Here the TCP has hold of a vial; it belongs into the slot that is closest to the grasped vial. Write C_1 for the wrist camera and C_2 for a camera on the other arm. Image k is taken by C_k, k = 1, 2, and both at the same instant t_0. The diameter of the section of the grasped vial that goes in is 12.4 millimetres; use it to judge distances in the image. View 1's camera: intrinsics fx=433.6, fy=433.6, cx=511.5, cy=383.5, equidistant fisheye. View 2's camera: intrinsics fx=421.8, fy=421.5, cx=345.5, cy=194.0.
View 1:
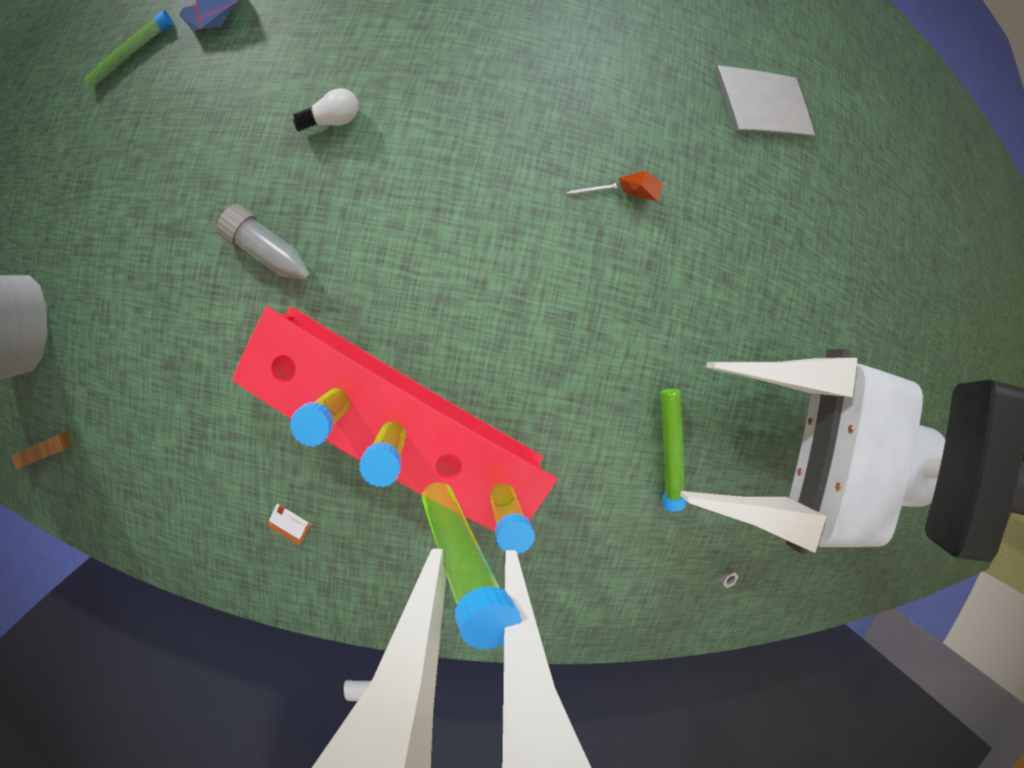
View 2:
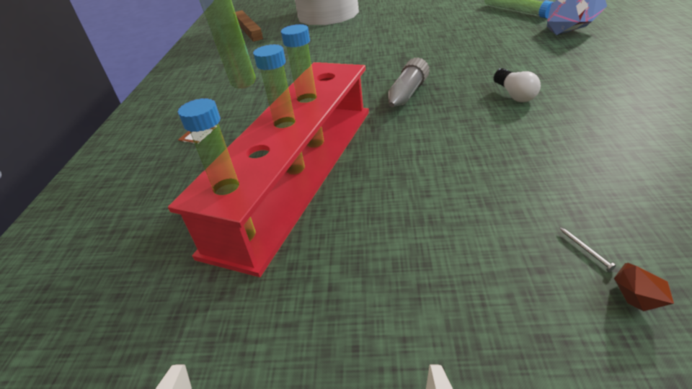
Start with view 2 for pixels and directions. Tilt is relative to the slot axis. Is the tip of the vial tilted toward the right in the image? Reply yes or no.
yes

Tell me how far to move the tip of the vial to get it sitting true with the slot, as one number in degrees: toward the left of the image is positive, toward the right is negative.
3°

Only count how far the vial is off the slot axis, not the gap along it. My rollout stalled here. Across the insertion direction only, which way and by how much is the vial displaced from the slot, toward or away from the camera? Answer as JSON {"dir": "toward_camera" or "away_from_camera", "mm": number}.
{"dir": "away_from_camera", "mm": 4.5}

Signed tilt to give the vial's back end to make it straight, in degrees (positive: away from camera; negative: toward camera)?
+10°

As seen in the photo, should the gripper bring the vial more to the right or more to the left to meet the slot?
It should bring it more to the left.

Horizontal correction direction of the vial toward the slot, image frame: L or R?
L
